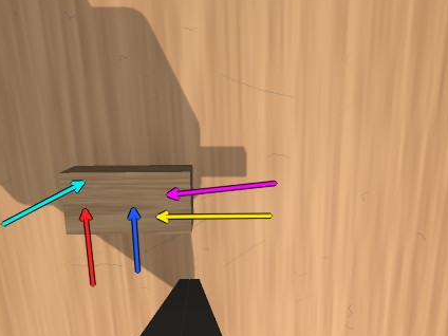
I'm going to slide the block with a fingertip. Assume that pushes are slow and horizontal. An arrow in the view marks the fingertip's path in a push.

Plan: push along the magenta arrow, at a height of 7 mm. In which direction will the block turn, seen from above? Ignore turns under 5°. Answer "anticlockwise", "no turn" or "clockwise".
no turn
